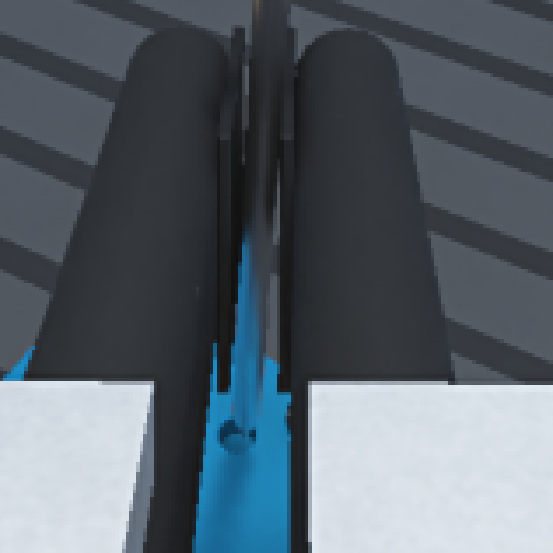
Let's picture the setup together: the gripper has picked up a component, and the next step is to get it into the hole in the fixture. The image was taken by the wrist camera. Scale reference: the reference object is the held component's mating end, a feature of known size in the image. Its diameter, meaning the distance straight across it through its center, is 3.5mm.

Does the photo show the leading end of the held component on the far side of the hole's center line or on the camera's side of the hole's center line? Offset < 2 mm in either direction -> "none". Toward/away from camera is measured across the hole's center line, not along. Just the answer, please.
none
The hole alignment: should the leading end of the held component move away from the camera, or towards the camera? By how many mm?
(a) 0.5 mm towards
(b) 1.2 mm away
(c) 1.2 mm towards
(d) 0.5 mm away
b
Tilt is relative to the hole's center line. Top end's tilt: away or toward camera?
away
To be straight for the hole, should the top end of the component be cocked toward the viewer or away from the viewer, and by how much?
Toward the viewer, 2°
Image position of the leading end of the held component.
(244, 436)
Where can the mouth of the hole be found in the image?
(236, 433)
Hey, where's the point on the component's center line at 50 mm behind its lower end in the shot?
(262, 150)
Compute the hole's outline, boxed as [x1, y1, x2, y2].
[218, 415, 254, 452]
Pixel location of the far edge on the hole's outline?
(236, 415)
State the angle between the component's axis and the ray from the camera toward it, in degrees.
30°
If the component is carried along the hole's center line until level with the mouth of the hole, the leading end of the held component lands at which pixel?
(244, 443)
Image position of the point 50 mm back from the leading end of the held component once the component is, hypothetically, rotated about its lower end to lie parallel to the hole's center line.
(238, 165)
